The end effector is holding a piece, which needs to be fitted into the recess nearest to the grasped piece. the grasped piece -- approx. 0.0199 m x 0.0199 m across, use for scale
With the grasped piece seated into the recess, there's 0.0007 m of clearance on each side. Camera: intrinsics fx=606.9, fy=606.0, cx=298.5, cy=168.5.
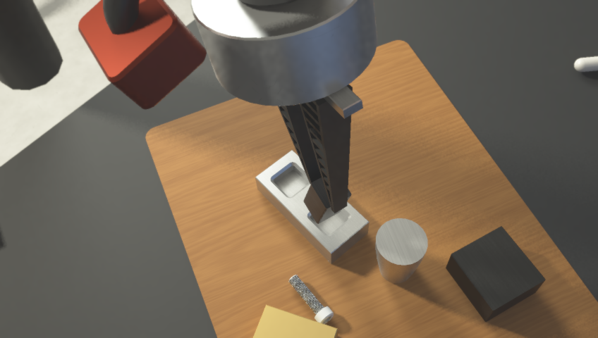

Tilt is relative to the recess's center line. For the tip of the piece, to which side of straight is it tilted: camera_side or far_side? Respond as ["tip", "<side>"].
["tip", "far_side"]

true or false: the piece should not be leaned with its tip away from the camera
true

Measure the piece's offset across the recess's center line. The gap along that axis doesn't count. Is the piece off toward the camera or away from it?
toward

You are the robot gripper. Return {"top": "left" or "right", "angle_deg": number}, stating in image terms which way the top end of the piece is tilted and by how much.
{"top": "right", "angle_deg": 10}

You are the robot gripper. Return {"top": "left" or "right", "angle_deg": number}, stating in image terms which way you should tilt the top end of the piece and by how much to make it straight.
{"top": "left", "angle_deg": 10}

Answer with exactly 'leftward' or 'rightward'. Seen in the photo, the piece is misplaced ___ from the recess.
leftward

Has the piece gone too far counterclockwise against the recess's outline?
No
